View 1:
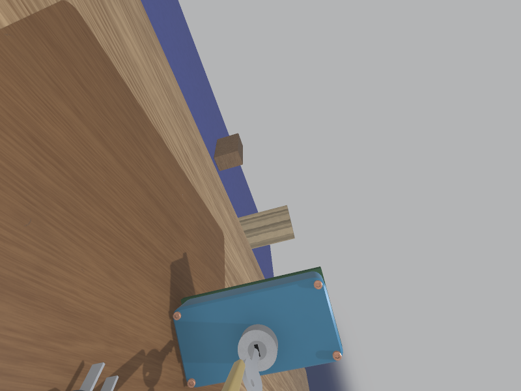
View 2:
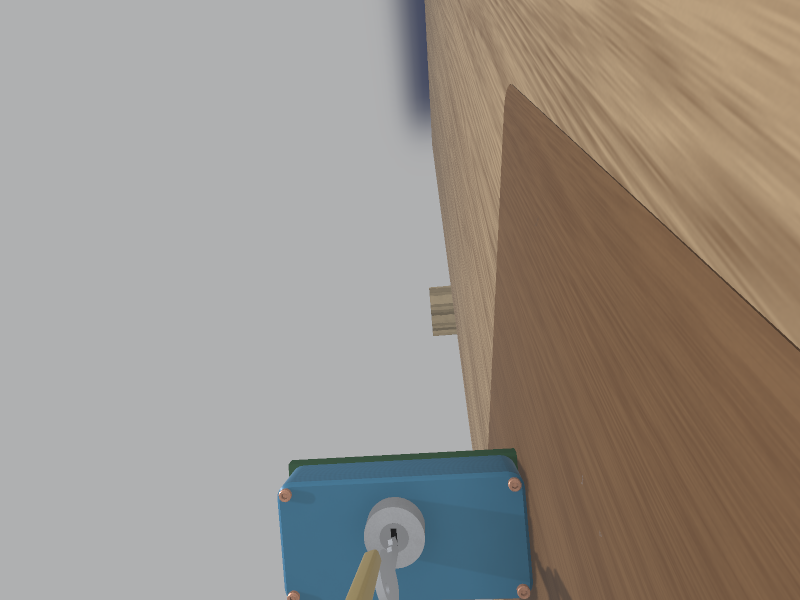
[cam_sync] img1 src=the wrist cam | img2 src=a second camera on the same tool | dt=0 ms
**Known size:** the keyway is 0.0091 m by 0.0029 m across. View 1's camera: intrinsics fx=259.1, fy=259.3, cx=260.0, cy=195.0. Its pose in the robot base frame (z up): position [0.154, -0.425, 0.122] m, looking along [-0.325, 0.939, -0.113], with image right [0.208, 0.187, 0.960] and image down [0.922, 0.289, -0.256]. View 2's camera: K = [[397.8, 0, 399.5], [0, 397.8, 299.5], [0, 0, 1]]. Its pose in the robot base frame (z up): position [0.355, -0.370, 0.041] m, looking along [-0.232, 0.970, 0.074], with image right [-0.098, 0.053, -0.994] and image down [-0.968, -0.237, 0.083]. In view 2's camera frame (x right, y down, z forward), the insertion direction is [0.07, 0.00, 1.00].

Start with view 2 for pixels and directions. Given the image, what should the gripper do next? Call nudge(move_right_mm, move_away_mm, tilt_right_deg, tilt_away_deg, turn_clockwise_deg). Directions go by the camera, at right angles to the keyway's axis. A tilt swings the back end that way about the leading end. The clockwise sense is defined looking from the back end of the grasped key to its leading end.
nudge(0.0, 0.0, 2, 2, 17)
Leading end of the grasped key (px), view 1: (256,351)
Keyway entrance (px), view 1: (257,350)
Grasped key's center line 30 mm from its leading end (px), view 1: (251,378)
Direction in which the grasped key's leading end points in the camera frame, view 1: [0.10, 0.03, 0.99]
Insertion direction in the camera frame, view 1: [0.13, 0.06, 0.99]
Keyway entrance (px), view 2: (394,537)
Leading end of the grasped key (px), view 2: (394,539)
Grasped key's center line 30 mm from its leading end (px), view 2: (385,580)
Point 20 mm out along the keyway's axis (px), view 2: (390,565)
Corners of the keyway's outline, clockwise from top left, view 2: (390,528), (396,528), (397,546), (392,547)
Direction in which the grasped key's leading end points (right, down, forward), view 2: [0.10, 0.03, 0.99]
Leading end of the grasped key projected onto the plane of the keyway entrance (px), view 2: (394,537)
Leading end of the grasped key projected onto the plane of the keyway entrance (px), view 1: (257,350)
